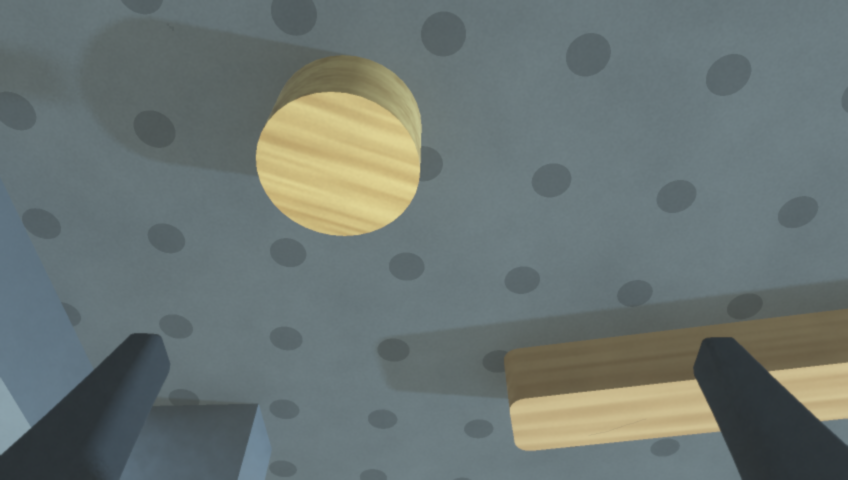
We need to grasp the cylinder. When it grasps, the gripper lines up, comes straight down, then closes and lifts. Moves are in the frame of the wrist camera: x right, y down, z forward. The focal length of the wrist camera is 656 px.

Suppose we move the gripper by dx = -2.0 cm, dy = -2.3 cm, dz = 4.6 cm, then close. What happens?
A finger catches its edge, and pushes it aside.

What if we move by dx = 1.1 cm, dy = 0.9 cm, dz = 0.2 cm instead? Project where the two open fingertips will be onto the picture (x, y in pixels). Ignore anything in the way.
(229, 398) and (751, 402)

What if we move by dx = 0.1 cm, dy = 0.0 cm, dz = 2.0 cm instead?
(209, 332) and (662, 334)

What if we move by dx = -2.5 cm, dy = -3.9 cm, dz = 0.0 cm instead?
(24, 134) and (554, 136)

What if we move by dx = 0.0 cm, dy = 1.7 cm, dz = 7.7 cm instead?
(267, 363) and (589, 365)

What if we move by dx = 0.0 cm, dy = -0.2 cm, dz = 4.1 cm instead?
(233, 312) and (625, 314)

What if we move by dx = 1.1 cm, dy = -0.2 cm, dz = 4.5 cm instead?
(282, 313) and (665, 315)

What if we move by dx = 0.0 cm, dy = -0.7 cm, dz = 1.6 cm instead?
(197, 300) and (664, 303)
